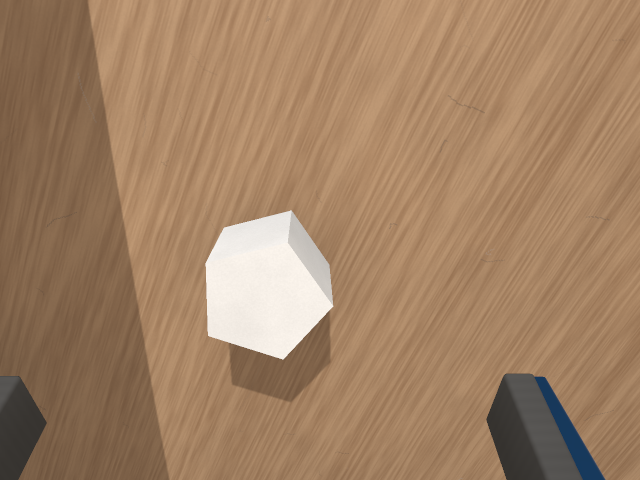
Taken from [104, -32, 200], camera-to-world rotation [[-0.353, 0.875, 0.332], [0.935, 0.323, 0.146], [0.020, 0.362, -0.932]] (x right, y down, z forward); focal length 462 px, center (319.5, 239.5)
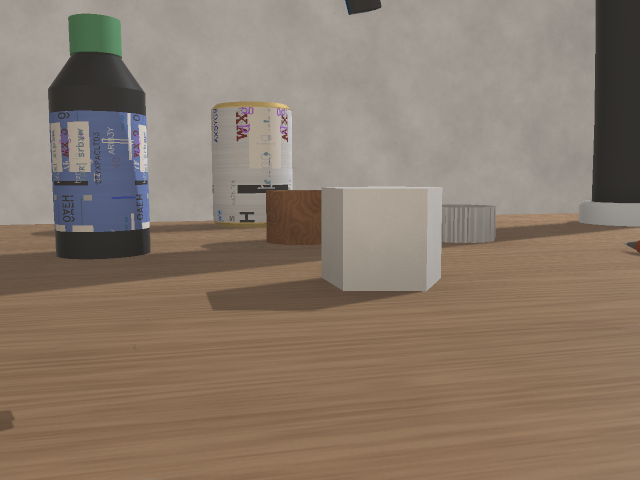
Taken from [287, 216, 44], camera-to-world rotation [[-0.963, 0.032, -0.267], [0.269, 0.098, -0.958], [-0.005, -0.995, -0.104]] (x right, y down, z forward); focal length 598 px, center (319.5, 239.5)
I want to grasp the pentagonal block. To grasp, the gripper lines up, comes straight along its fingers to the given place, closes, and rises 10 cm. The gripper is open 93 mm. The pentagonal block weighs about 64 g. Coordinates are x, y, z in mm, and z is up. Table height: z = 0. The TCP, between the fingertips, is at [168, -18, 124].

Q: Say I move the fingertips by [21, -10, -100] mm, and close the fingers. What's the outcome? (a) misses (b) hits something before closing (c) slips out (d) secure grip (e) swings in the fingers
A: d

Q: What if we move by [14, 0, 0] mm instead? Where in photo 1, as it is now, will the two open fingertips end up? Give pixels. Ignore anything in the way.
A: [25, 450] and [462, 446]
